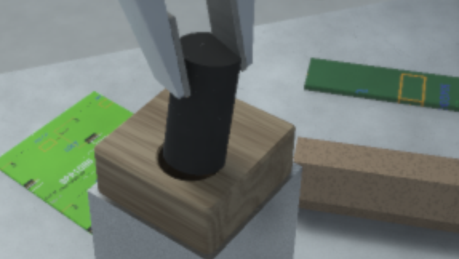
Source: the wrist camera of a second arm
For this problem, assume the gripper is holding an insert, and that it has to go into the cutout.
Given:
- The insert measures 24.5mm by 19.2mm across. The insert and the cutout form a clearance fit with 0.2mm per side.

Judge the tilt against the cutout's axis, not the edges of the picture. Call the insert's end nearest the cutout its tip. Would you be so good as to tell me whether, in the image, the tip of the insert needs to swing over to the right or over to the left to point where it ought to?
It needs to swing 6.6° over to the right.
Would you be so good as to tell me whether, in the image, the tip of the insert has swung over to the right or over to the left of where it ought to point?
It has swung 6.6° over to the left.
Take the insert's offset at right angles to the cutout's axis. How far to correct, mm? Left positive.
2 mm
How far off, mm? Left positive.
-2 mm
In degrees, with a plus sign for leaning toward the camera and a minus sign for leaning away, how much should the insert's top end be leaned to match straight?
+7.5°
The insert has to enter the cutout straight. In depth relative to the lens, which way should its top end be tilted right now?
Toward the lens
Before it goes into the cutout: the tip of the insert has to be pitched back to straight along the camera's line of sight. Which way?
Away from the lens
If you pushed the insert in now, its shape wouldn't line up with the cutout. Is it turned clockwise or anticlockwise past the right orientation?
It's turned clockwise past it.
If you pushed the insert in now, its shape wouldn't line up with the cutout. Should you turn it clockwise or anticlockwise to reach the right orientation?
Turn it anticlockwise.
